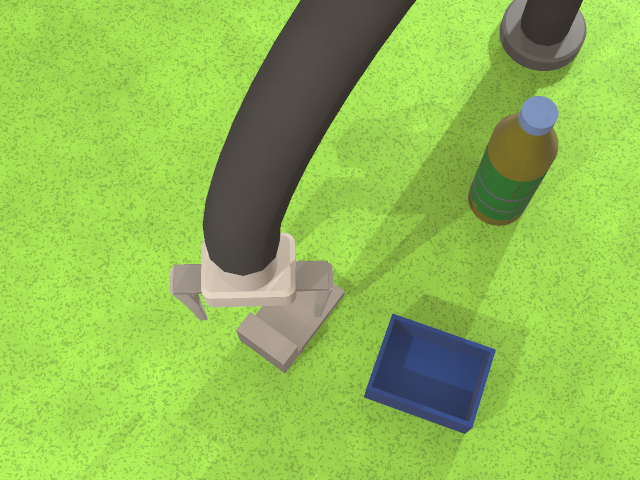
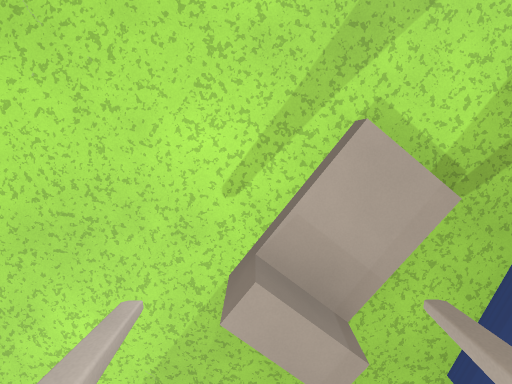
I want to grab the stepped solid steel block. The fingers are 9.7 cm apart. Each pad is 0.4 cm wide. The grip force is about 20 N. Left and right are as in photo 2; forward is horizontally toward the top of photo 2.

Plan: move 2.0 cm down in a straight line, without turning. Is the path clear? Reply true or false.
true
